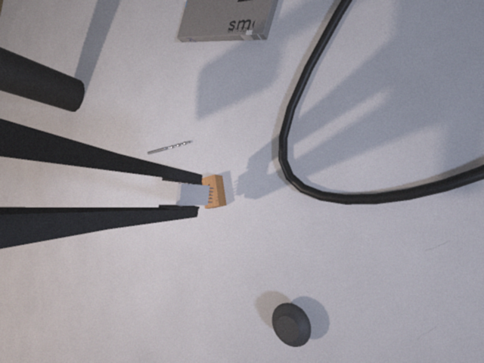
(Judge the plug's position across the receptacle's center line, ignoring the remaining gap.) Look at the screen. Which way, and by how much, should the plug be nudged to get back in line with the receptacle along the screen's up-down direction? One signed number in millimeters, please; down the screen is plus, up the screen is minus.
-2.6 mm
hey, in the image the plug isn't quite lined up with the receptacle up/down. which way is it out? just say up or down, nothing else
down
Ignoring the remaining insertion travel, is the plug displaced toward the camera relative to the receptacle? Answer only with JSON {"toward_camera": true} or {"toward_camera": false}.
{"toward_camera": true}
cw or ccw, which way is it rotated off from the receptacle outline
cw
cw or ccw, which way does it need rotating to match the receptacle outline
ccw
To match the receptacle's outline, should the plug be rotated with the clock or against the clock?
against
